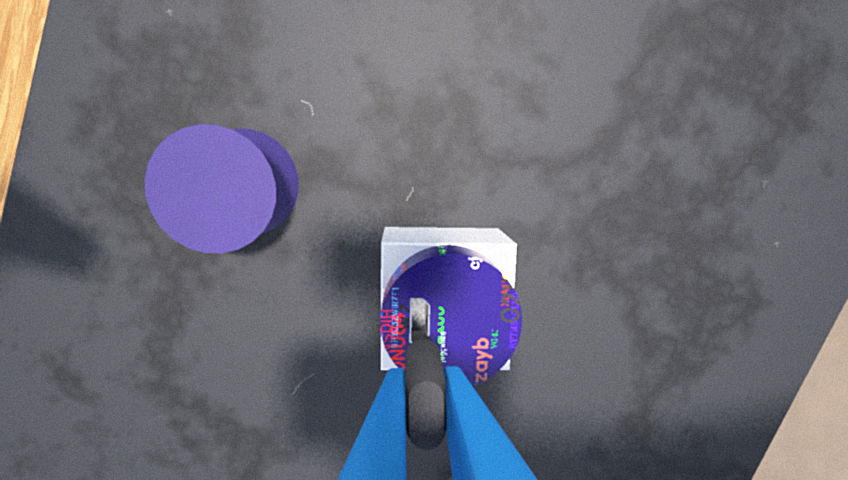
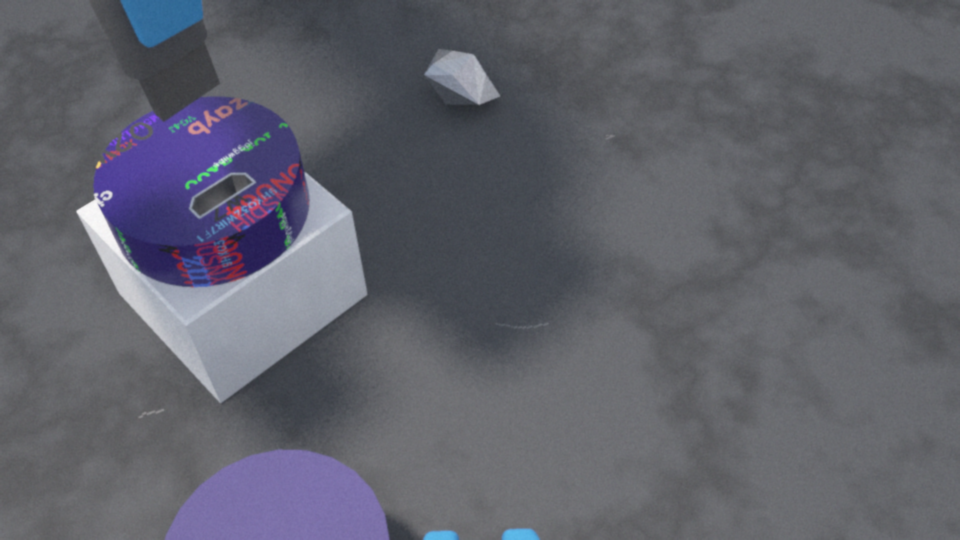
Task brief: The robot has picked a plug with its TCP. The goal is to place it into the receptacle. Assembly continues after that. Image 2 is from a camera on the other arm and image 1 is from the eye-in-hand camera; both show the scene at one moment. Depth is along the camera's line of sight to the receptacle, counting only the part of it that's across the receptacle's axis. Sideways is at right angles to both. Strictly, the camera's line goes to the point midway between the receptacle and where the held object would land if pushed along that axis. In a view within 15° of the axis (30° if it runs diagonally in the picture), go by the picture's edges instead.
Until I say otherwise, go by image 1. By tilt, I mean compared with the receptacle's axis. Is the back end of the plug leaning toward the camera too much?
Yes

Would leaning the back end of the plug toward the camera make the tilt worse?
Yes

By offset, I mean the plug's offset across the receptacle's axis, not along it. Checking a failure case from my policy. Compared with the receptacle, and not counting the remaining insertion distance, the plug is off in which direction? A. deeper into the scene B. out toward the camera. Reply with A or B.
B

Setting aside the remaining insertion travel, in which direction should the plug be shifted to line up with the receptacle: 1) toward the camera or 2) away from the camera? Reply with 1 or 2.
2

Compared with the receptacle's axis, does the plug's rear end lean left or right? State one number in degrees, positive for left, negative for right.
0.1
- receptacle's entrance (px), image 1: (419,320)
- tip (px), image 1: (421,356)
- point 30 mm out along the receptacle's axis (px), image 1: (422,346)
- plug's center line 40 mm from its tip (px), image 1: (425,404)
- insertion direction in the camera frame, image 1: [-0.04, -0.18, 0.98]
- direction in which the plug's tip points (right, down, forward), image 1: [-0.03, -0.12, 0.99]
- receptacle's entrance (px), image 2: (219,192)
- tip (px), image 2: (185,97)
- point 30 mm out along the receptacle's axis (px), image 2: (196,124)
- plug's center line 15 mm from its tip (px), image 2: (168,58)
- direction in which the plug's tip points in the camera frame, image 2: [0.06, 0.57, 0.82]
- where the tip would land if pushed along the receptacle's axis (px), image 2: (218,195)
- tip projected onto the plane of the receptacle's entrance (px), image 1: (418,318)
